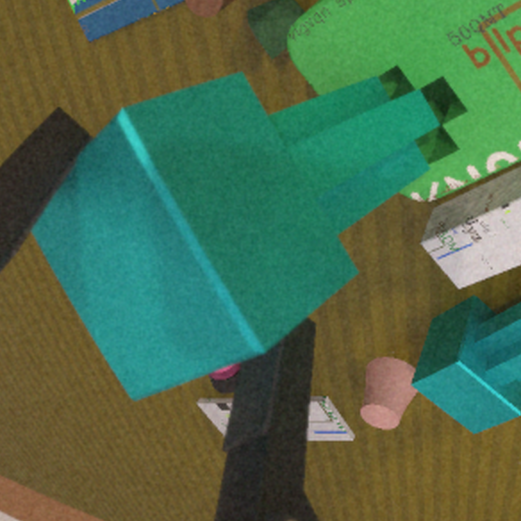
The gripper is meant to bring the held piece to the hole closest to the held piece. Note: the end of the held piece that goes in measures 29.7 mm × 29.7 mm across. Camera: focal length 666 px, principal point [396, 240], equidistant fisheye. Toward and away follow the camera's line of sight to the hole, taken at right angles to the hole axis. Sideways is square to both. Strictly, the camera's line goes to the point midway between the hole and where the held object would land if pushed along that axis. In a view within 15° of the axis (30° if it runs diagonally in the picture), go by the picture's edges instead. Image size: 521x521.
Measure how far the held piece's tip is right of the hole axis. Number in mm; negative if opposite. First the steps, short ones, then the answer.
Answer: Tip at [390, 130], hole at [412, 117]
Gap along the axis ≈ 8.6 mm
Pushed straight in, it lands at [398, 115]
Its miss has a component of 12.8 px left
Scale that way ≈ 3.46 px/mm
Offset = 12.8 / 3.46 = 3.7 mm
So: -3.7
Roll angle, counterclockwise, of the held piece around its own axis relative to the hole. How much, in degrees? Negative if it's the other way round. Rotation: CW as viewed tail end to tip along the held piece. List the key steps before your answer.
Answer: Across its tip, its midline runs from [366, 88] to [414, 172]
Matched to the hole, that would run from [367, 87] to [413, 172]
So it's rolled about 2° counterclockwise
So: 2
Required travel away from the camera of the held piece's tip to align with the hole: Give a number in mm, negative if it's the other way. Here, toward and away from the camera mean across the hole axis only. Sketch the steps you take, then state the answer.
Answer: Tip at [390, 130], hole at [412, 117]
Gap along the axis ≈ 8.6 mm
Pushed straight in, it lands at [398, 115]
Its miss has a component of 4.9 px away from the camera
Scale that way ≈ 2.92 px/mm
Offset = 4.9 / 2.92 = 1.7 mm
So: -1.7
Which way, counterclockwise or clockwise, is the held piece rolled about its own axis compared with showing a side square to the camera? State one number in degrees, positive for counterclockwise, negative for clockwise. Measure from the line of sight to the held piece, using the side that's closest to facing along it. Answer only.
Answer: 3
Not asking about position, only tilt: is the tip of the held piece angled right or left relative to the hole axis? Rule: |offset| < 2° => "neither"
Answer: right
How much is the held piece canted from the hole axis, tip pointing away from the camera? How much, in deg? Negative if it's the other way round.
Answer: 8
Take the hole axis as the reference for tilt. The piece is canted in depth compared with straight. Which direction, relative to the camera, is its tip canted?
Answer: Away from the camera
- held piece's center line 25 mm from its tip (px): [345, 153]
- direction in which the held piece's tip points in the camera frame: [0.44, -0.37, 0.81]
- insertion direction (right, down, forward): [0.26, -0.62, 0.74]
